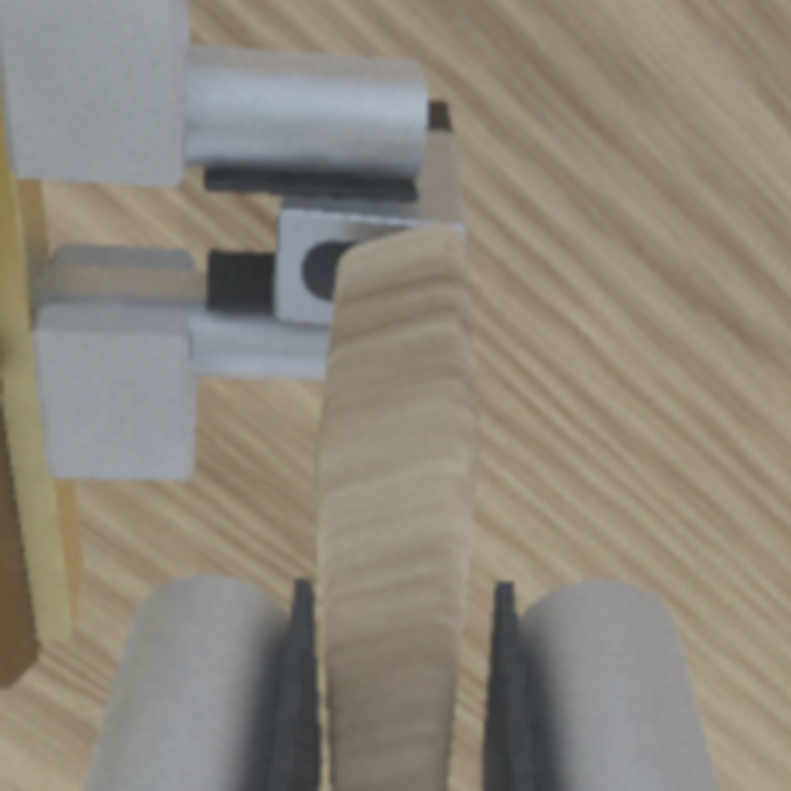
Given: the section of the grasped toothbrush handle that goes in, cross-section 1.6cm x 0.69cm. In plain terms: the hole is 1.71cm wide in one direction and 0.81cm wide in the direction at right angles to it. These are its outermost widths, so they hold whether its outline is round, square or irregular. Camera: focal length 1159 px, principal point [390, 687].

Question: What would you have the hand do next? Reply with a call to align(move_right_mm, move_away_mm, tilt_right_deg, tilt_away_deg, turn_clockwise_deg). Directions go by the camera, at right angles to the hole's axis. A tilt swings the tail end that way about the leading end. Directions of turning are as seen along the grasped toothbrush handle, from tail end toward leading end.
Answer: align(-4.2, 3.7, 1, 0, 22)

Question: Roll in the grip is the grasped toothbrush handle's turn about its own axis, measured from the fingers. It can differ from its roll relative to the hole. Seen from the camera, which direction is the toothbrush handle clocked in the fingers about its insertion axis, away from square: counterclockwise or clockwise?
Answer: counterclockwise

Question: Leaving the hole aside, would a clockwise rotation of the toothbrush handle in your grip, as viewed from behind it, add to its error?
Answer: No

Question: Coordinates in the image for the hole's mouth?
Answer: [367, 275]

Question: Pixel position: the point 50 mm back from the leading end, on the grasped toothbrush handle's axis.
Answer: [396, 463]

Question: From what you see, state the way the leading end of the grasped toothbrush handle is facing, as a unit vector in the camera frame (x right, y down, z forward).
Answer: [0.02, -0.67, 0.74]

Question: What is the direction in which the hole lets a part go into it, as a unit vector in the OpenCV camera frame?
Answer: [0.00, -0.67, 0.74]

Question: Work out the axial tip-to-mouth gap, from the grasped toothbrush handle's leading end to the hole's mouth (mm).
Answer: 1.0 mm

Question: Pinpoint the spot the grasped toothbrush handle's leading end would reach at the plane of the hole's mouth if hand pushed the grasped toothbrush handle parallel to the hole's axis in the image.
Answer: [401, 246]
